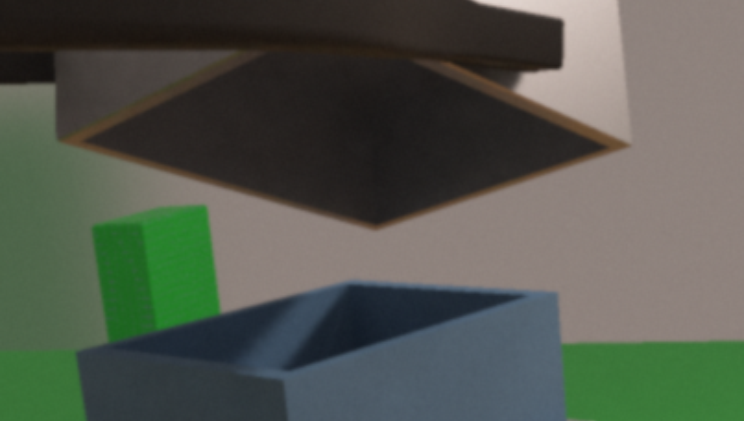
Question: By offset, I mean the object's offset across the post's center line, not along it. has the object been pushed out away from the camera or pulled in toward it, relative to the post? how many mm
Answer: pulled in toward the camera, 5 mm
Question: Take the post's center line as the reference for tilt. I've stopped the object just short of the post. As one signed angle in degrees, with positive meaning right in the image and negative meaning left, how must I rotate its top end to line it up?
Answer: -2.7°
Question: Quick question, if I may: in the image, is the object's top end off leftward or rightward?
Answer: It is off 2.7° rightward.
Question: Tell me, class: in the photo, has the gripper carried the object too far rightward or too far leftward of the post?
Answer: It has carried it too far rightward.
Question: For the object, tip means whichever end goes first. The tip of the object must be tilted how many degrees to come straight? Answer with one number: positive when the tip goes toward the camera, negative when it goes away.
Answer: -24.6°
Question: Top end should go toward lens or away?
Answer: toward
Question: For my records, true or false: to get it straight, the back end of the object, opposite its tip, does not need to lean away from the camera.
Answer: True
